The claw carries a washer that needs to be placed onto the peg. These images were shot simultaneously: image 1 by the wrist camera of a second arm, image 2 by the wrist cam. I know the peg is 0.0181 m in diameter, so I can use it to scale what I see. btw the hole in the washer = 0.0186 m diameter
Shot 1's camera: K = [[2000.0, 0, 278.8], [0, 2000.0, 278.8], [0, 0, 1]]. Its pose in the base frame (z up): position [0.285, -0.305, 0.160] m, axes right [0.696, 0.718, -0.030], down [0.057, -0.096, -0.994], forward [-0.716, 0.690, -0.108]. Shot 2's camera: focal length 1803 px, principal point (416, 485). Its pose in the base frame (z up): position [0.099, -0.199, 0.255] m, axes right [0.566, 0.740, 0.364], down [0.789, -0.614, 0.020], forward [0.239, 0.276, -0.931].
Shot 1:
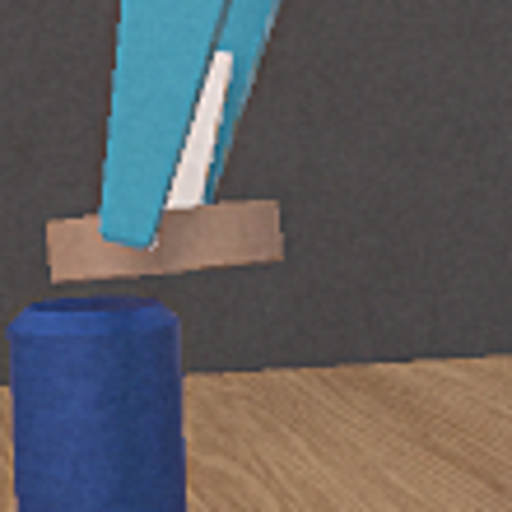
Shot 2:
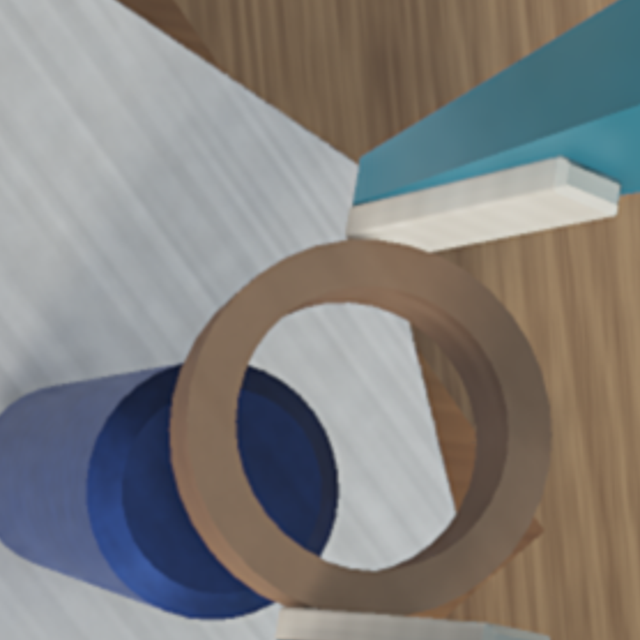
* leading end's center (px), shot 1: (167, 271)
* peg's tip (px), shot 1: (93, 304)
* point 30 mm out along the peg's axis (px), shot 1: (82, 15)
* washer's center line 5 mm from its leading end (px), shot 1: (163, 225)
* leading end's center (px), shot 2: (348, 437)
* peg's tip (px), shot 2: (223, 490)
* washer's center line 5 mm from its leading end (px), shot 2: (369, 429)
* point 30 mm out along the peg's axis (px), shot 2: (373, 504)
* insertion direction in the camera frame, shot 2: [-0.36, -0.02, 0.93]
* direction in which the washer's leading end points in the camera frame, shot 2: [-0.31, 0.08, 0.95]
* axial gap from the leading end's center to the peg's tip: 0.3 cm
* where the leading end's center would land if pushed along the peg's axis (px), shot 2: (335, 437)
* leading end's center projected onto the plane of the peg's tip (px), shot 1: (168, 296)
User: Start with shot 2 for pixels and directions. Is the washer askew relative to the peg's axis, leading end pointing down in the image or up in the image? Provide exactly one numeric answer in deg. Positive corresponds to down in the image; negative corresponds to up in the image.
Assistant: 6
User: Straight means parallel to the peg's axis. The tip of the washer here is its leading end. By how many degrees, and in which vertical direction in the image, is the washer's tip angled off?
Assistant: 6° down
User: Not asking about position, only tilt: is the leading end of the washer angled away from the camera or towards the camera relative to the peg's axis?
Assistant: away
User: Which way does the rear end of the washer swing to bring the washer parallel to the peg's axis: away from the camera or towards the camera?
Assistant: away
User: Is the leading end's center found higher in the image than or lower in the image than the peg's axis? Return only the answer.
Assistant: higher
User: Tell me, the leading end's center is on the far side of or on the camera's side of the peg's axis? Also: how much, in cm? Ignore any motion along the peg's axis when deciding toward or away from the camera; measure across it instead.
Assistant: far side, 0.8 cm
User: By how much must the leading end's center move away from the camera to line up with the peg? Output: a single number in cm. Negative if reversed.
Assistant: -0.8
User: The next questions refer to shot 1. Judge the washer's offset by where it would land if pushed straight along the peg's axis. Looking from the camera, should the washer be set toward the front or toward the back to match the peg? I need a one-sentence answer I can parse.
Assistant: It should be set toward the front.
